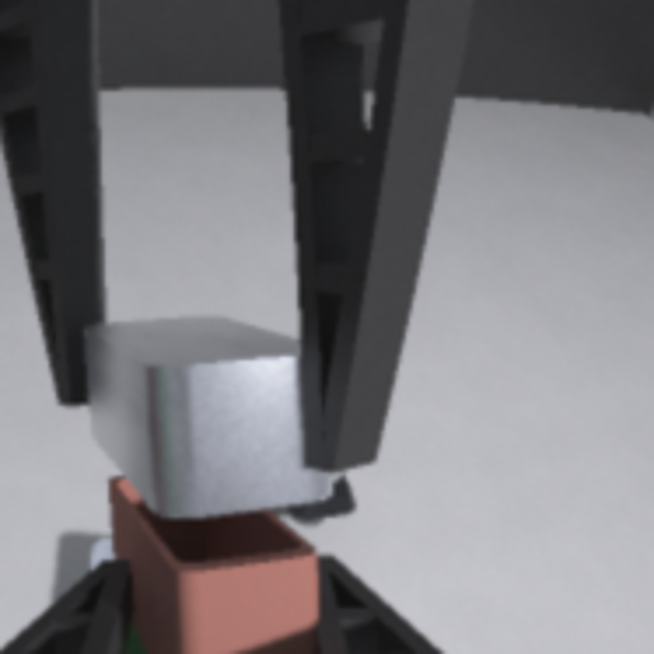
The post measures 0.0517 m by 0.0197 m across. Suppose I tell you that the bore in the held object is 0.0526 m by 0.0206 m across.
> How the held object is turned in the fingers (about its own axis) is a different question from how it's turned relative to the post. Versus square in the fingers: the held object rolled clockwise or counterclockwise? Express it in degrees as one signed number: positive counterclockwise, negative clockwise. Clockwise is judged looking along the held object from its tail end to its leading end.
-21

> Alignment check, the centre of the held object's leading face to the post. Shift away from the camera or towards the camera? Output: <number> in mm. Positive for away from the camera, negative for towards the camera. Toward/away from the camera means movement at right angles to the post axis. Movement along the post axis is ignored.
0

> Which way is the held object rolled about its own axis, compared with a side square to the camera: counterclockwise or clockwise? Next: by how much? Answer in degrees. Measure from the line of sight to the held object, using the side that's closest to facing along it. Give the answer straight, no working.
Counterclockwise, 14°

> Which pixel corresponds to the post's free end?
[198, 510]

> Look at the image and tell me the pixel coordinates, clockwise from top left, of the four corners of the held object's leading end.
[87, 432], [219, 418], [345, 499], [161, 523]

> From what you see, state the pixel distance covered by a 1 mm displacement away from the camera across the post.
1.9

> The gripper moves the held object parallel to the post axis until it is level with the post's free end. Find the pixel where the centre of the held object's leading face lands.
[198, 510]

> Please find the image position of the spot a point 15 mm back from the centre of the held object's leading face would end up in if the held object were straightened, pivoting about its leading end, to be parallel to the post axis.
[191, 361]

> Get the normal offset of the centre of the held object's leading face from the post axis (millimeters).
0 mm
